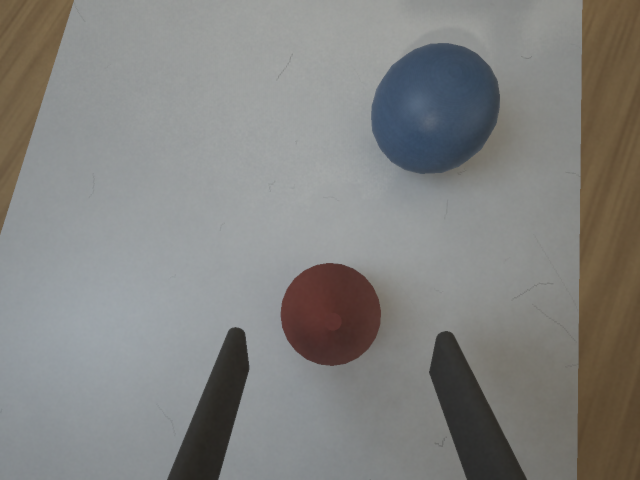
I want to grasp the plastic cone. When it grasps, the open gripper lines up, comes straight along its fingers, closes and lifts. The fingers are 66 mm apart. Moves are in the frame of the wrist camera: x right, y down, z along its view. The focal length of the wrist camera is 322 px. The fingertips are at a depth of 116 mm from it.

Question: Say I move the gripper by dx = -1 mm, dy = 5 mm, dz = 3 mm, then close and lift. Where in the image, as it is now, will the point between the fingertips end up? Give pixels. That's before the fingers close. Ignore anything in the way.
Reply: (337, 361)

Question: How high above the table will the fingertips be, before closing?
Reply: 33 mm

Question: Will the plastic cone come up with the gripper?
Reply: No

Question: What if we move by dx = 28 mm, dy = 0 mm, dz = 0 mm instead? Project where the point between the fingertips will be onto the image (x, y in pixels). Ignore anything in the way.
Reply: (418, 351)

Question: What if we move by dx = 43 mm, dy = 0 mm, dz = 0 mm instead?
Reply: (460, 351)
